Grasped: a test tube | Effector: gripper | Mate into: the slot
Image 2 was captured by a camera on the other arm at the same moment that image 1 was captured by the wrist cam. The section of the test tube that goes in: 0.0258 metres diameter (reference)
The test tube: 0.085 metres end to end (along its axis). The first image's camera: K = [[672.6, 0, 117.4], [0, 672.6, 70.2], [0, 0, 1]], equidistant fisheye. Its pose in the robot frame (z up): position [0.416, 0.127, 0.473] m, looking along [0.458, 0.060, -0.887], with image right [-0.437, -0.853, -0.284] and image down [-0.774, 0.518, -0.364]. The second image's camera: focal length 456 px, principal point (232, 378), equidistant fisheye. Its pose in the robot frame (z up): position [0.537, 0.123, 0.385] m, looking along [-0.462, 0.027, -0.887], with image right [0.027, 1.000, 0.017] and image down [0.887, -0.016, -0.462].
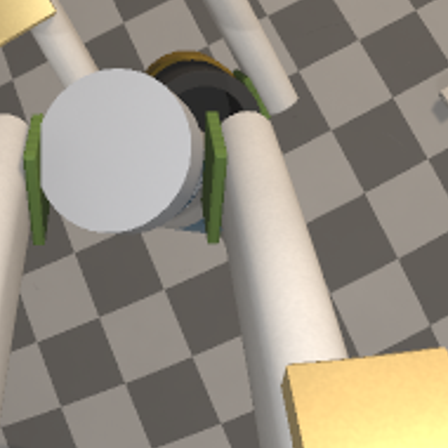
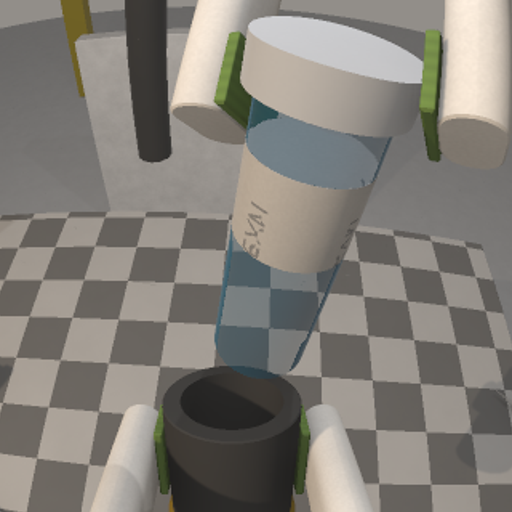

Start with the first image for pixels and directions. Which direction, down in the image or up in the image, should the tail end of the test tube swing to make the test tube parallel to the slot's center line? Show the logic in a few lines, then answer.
Tip at (209, 191)
50 mm back along its center line: (163, 171)
If it were straight, that would be at (236, 250)
The difference has a component of 71.7 px up in the image
At about 4.09 px/mm, that's 71.7 / 4.09 = 17.5 mm
Its tail end leans asin(17.5 / 50) = 20° that way, so its tip points down in the image
Answer: Down

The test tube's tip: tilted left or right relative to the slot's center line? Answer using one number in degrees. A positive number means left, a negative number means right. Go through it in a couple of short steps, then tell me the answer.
Tip at (209, 191)
50 mm back along its center line: (163, 171)
If it were straight, that would be at (236, 250)
The difference has a component of 72.3 px left
At about 4.28 px/mm, that's 72.3 / 4.28 = 16.9 mm
Its tail end leans asin(16.9 / 50) = 20° that way, so its tip points right
Answer: -20

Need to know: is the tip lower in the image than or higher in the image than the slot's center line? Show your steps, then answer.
Tip at (209, 191), slot at (204, 130)
Gap along the axis ≈ 9.2 mm
Pushed straight in, it lands at (206, 183)
Its miss has a component of 53.4 px down in the image
Scale that way ≈ 3.1 px/mm
Offset = 53.4 / 3.1 = 17.2 mm
Answer: Lower

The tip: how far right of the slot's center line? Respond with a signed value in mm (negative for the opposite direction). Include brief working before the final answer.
Tip at (209, 191), slot at (204, 130)
Gap along the axis ≈ 9.2 mm
Pushed straight in, it lands at (206, 183)
Its miss has a component of 2.9 px right
Scale that way ≈ 3.16 px/mm
Offset = 2.9 / 3.16 = 0.9 mm
Answer: +0.9
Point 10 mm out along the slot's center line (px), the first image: (208, 136)
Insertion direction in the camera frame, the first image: [0.01, -0.10, 0.99]
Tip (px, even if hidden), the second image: (258, 342)
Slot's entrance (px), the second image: (231, 398)
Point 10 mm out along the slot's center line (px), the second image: (231, 365)
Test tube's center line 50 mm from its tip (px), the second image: (299, 201)
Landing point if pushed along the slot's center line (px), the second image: (258, 370)
